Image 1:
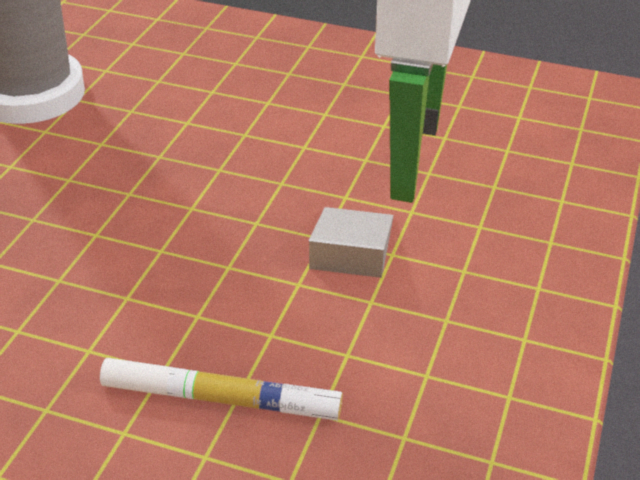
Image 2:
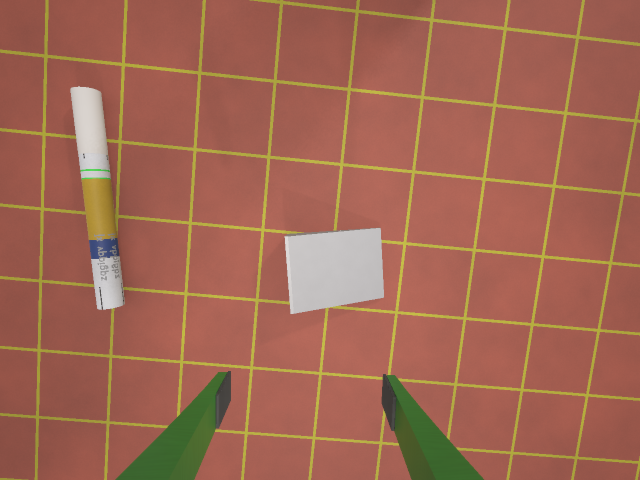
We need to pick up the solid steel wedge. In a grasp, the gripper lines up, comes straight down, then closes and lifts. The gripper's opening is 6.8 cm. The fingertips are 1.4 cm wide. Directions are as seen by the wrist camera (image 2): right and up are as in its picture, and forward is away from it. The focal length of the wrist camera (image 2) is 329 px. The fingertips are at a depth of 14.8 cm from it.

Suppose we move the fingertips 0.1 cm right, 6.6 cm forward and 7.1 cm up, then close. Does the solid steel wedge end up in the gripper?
No.

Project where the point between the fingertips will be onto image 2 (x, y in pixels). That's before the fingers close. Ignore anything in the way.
[312, 233]

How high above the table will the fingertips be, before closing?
1.5 cm

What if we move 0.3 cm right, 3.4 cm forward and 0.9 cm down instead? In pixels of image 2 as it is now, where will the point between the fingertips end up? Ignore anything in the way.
[314, 375]

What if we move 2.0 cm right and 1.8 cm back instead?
[354, 406]
